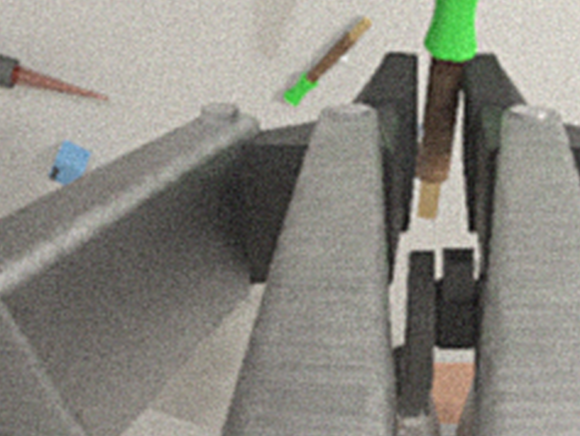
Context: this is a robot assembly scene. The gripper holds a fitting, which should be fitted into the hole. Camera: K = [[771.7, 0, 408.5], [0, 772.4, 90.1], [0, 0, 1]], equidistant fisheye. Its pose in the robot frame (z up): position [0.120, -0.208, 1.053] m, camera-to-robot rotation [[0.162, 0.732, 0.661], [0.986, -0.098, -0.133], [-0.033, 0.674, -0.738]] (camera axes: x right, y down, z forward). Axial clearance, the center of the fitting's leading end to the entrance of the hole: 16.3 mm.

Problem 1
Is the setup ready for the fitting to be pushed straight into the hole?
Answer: No. Swing the fitting's tail end 5° left, pivoting on its leading end. Move the fitting 0.71 cm right and 0.07 cm away from the camera. Then slide it straight in.
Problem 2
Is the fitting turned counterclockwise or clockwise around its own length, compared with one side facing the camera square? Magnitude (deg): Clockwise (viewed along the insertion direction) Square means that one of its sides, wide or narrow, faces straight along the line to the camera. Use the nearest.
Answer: Hard to tell from this view: probably between 14° clockwise and 26° counterclockwise. I'd look again from closer, or from another side.
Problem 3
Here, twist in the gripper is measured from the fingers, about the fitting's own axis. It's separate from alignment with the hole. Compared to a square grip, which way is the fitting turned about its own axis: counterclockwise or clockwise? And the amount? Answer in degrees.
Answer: Can't tell exactly from this view: probably between 32° clockwise and 8° counterclockwise. I'd look again from closer, or from another side.
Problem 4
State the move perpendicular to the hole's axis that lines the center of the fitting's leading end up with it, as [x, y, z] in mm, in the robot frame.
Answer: [1.0, 7.1, -0.6]
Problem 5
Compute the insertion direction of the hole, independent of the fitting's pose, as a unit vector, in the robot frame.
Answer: [0.99, -0.14, 0.01]
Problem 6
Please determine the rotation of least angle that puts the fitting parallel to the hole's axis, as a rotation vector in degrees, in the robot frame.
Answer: [0, 0, 5]
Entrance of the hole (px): (458, 257)
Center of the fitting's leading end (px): (426, 213)
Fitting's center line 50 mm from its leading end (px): (453, 20)
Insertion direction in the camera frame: [0.02, 0.75, 0.66]
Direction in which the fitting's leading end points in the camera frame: [-0.07, 0.74, 0.67]
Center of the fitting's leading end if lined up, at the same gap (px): (460, 211)
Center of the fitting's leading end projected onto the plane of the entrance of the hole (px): (426, 259)
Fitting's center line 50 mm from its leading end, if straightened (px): (425, 18)
